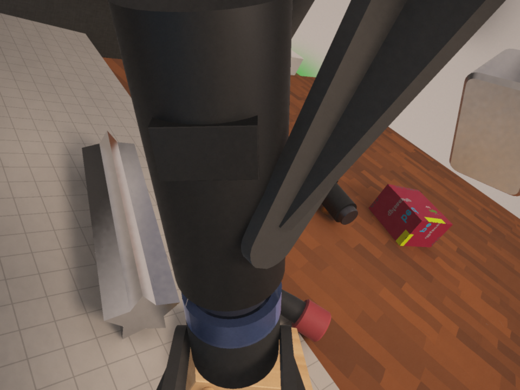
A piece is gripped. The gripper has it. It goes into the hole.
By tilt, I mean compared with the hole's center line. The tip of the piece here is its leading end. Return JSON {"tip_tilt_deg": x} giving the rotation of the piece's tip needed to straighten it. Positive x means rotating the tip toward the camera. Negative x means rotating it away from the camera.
{"tip_tilt_deg": 3}

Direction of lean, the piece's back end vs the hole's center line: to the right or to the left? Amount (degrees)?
2° left

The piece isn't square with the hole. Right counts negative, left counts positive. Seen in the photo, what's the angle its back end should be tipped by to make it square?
-2°

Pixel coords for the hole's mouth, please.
(231, 284)

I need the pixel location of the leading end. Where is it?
(232, 283)

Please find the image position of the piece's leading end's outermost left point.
(193, 286)

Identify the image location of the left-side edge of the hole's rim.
(190, 288)

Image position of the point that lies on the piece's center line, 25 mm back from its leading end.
(223, 196)

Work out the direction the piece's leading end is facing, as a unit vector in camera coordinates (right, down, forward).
[0.02, 0.78, 0.62]

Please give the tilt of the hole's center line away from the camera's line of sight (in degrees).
42

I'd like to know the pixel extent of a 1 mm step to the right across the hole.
4.4

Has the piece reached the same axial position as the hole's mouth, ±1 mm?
yes

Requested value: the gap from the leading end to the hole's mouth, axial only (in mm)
0.7

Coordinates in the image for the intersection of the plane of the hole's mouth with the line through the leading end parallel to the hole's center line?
(232, 285)
